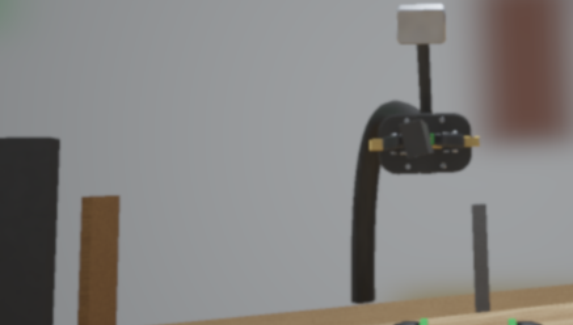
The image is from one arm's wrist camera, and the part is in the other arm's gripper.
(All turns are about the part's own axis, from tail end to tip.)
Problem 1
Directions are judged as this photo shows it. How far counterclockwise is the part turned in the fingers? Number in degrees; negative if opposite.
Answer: +12
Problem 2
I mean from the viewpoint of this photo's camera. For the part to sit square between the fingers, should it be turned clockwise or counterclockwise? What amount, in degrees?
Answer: clockwise, 12°
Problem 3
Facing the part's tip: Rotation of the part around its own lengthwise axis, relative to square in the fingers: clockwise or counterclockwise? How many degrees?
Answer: counterclockwise, 12°
